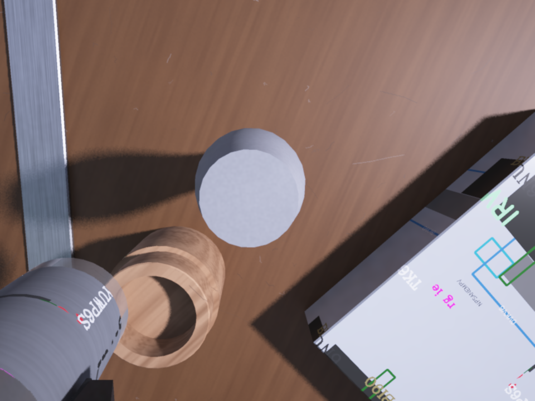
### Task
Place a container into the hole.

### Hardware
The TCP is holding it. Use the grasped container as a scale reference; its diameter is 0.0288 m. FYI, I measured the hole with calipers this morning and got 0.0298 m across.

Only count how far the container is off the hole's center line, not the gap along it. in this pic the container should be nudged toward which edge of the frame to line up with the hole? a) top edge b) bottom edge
b
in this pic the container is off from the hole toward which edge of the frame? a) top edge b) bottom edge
a
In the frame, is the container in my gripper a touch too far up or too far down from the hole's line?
up
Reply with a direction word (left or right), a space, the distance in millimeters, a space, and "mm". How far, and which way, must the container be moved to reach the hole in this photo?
right 12 mm
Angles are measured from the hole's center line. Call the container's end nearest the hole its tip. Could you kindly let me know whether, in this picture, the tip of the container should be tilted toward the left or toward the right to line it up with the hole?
The tip should be tilted toward the right.
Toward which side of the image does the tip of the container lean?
Left
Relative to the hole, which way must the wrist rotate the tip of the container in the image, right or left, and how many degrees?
Right, 3 degrees
